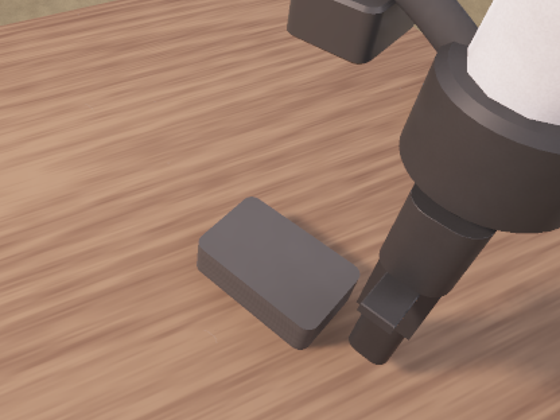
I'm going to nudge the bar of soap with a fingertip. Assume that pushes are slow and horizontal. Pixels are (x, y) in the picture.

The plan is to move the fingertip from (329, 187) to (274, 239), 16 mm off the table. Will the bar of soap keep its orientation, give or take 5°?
No.
